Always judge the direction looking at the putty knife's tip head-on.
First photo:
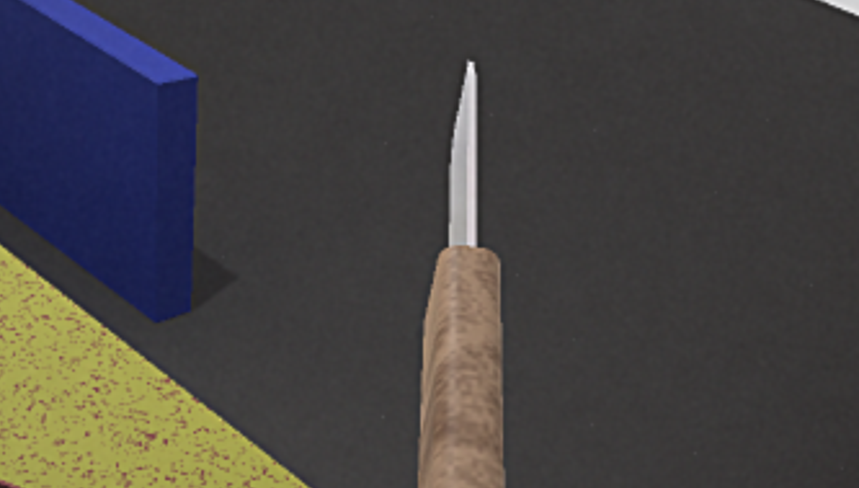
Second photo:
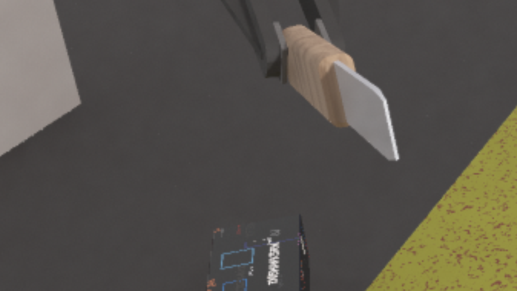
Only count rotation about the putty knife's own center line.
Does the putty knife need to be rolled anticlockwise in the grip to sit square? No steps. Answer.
no
